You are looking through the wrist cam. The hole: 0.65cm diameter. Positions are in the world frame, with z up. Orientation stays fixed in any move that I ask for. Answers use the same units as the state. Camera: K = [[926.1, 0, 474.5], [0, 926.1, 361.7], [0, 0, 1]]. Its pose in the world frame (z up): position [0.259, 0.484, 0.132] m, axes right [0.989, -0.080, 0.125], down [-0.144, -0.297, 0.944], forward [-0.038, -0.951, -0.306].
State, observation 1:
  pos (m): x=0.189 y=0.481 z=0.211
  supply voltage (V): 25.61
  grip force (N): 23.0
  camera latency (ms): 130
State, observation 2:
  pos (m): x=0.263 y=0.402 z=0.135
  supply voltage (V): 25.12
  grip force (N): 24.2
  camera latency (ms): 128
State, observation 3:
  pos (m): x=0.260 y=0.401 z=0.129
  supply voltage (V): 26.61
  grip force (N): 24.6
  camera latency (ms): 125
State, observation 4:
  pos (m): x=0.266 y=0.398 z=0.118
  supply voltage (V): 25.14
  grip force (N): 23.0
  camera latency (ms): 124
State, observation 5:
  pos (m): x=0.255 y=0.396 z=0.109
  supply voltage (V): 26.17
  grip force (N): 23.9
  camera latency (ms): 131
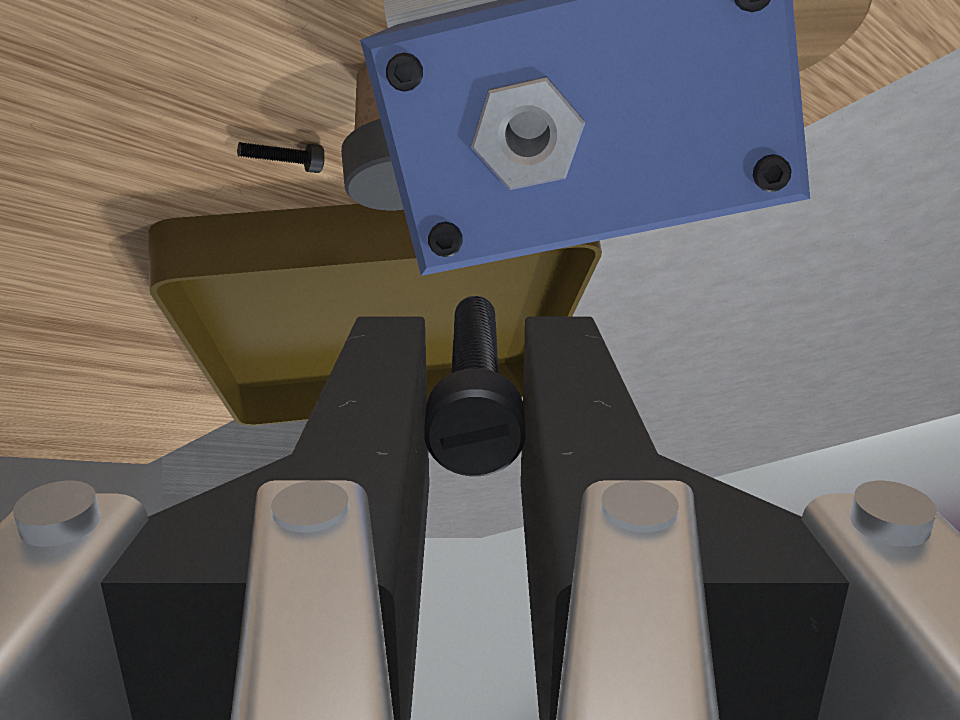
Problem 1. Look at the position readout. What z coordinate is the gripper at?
0.109 m
